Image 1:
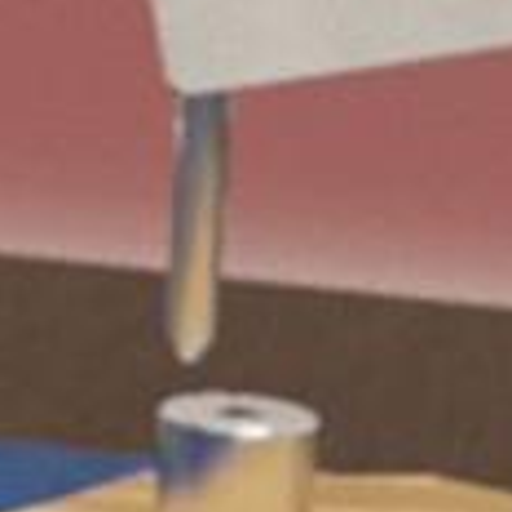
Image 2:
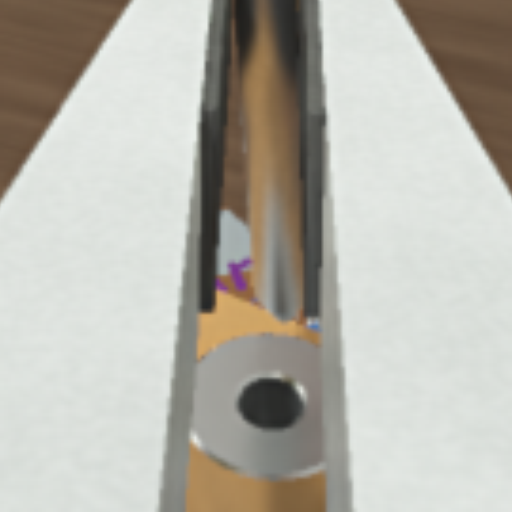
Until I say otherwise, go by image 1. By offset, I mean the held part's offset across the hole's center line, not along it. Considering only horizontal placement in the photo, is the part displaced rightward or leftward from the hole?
It's displaced leftward.
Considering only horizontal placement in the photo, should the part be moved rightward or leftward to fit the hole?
It should be moved rightward.
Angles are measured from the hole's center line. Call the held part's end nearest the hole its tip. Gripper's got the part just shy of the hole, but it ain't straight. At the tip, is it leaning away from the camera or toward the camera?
Away
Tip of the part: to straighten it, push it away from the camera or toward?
Toward
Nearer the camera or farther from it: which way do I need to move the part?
Nearer the camera.
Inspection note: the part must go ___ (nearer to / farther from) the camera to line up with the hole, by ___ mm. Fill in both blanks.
Nearer to, 1.7 mm
